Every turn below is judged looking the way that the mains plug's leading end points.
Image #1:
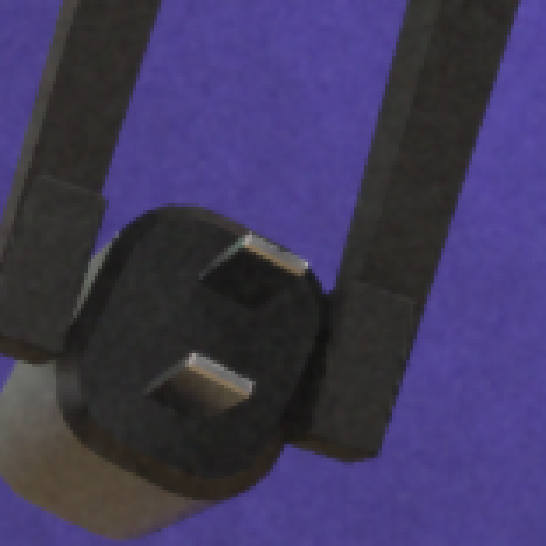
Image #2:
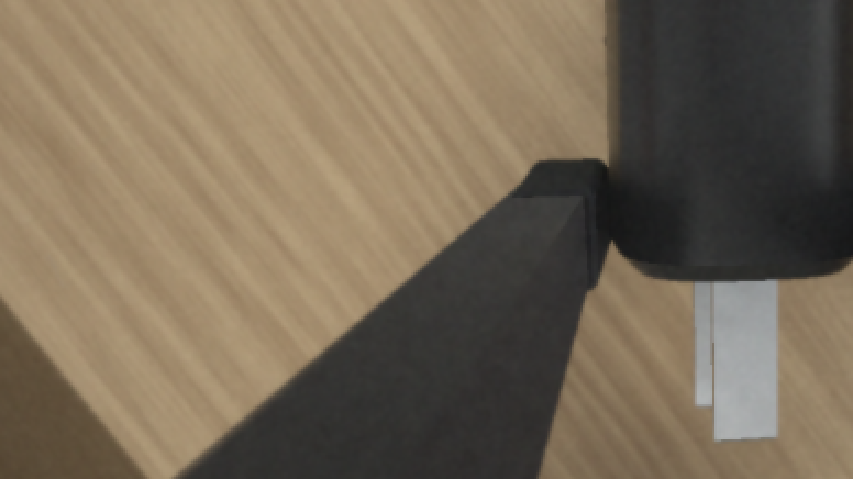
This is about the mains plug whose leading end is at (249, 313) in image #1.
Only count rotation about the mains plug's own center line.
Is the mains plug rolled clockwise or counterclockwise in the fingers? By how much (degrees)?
counterclockwise, 10°
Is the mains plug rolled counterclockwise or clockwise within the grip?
counterclockwise
